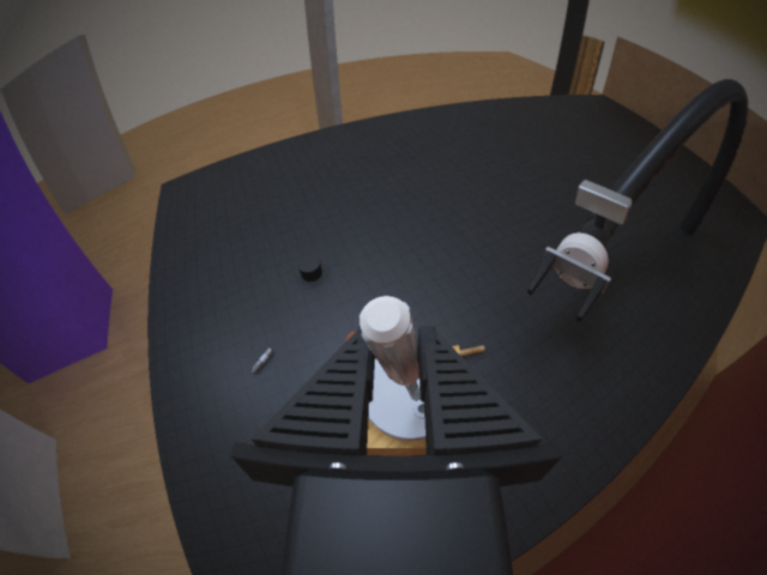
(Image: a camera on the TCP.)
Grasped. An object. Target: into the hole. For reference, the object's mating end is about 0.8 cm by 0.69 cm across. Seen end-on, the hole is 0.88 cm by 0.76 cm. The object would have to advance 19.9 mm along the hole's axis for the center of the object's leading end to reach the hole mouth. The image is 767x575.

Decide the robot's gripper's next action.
Swing the object's top 6 deg right and 10 deg to the far side, pivoting on its leading end. Shift the object 6.7 mm right and 2.1 mm to the near side. Then slide it straight in.

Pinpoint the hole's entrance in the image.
(422, 408)

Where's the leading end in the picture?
(416, 396)

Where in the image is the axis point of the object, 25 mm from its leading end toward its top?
(413, 389)

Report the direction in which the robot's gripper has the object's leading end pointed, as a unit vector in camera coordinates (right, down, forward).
[0.13, 0.52, 0.84]

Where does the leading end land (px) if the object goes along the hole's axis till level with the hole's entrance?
(414, 404)

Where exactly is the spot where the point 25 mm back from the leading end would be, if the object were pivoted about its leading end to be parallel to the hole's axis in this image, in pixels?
(418, 384)
